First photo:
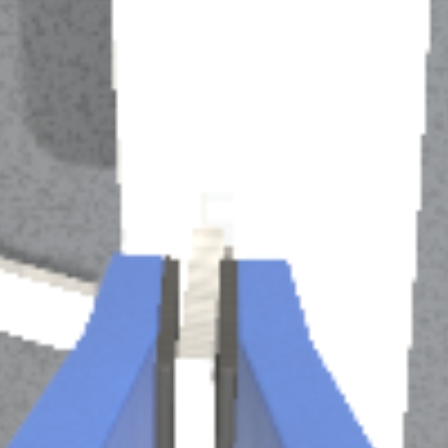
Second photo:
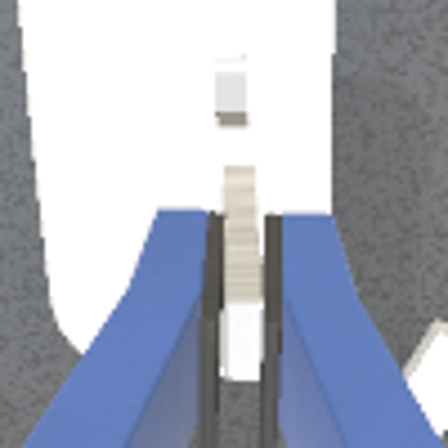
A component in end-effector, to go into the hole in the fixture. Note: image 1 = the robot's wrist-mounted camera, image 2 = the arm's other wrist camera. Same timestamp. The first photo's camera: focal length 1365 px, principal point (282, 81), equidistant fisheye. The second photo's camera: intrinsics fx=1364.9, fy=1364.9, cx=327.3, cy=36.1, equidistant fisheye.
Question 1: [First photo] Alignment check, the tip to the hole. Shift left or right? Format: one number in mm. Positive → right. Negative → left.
+1
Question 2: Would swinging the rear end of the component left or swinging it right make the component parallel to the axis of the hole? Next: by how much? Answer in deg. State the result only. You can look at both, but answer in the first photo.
0 degrees
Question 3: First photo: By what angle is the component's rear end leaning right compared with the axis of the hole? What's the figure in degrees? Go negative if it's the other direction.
0
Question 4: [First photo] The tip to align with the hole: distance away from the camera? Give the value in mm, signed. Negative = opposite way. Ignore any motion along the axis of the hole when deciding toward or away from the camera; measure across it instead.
+6
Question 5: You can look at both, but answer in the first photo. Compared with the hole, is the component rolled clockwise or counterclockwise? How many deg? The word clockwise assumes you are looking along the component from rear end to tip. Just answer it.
3 degrees clockwise
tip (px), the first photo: (207, 263)
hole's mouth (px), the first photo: (219, 227)
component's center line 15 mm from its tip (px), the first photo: (200, 327)
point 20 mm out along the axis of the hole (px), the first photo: (210, 303)
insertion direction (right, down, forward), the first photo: [0.01, -0.40, 0.92]
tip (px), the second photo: (237, 201)
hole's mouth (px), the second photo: (231, 91)
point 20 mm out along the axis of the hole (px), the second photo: (234, 165)
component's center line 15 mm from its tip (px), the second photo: (240, 268)
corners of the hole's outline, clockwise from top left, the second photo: (214, 55), (246, 54), (247, 126), (216, 127)
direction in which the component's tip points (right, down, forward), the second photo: [-0.08, -0.43, 0.90]
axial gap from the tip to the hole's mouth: 19 mm
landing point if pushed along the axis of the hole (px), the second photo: (234, 127)
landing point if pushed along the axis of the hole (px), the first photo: (216, 192)
